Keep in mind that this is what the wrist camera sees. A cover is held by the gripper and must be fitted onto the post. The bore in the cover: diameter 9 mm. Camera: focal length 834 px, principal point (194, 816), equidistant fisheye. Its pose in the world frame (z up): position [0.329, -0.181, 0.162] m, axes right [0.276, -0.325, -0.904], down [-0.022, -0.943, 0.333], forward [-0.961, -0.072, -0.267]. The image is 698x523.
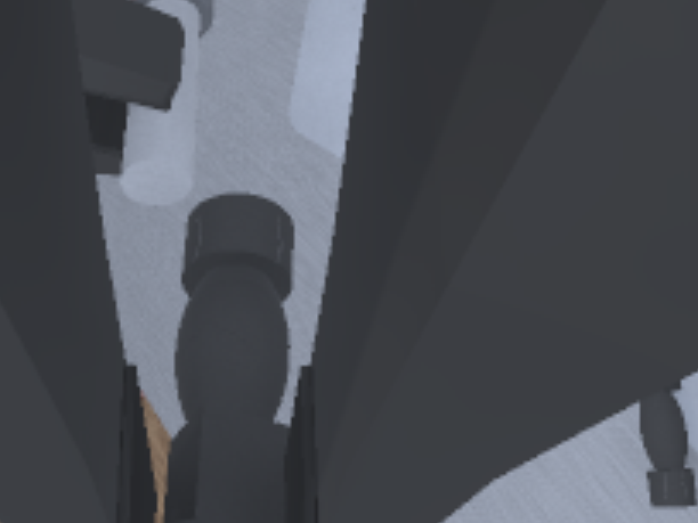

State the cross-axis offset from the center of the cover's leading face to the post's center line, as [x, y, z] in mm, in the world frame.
[4.4, 4.4, 11.3]
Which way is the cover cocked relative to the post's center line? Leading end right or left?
right
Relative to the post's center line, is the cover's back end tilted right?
no
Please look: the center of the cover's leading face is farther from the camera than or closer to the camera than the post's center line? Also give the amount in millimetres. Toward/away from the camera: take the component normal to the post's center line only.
7 mm farther
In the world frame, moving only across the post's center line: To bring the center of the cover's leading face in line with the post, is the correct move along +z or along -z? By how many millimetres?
11 mm +z
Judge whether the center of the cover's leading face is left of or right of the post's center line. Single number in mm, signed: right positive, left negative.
11
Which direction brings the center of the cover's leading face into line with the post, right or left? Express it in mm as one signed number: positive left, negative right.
11
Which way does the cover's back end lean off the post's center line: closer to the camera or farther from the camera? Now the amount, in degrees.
1 degree farther
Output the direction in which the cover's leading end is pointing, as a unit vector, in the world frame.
[0.03, 0.92, -0.39]
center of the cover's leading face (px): (240, 225)
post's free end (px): (156, 183)
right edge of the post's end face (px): (192, 183)
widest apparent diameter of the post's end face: 72 px
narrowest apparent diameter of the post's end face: 46 px
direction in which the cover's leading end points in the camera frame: [0.07, -1.00, 0.01]
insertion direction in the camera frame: [0.02, -1.00, 0.03]
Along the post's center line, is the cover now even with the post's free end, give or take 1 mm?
yes
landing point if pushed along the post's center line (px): (240, 223)
